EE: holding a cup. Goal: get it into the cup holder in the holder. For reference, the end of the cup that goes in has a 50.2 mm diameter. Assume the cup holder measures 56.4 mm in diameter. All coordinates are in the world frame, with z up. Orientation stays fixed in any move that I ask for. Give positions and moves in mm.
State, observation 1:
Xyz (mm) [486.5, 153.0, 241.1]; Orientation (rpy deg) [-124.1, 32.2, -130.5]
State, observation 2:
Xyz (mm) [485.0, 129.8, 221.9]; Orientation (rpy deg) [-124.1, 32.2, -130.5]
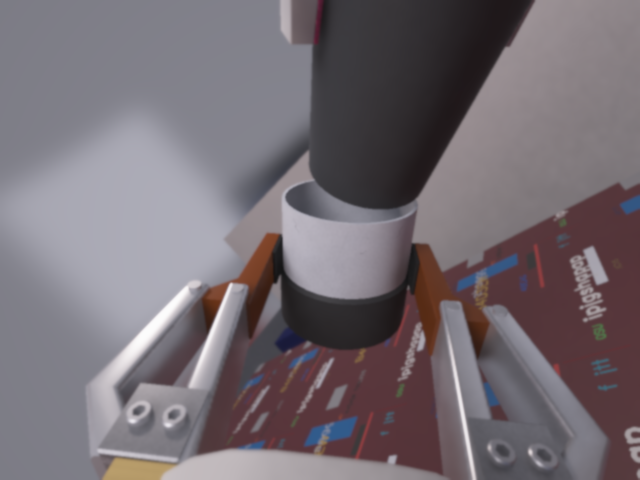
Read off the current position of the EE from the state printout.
[485.0, 129.8, 221.9]
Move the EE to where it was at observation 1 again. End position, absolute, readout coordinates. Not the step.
[486.5, 153.0, 241.1]
